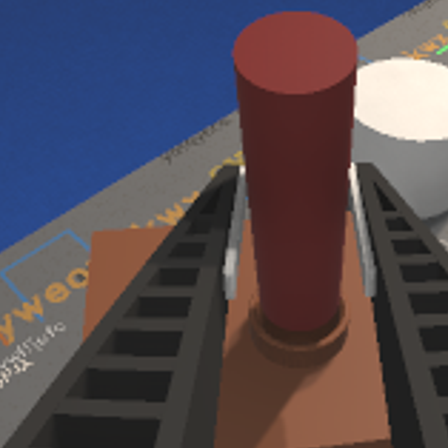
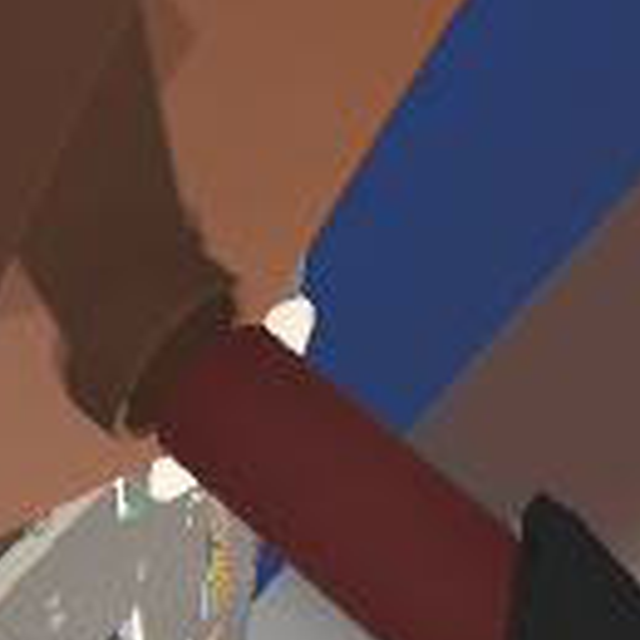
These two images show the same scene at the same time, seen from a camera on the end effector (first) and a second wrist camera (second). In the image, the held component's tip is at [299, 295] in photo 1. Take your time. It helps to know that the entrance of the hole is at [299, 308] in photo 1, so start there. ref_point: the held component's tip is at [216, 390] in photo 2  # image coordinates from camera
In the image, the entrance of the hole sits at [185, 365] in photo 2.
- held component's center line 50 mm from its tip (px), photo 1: [297, 177]
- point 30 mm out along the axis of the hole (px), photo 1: [300, 230]
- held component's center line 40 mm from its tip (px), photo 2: [438, 580]
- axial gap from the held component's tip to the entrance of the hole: 5.6 mm
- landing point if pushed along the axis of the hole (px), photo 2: [185, 366]
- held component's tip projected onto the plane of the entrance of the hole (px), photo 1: [299, 308]

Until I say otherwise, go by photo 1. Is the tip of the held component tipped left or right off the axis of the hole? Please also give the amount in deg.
right, 0.9°

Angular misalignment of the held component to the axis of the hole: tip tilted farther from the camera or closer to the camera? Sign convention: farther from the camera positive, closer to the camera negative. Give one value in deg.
10.3
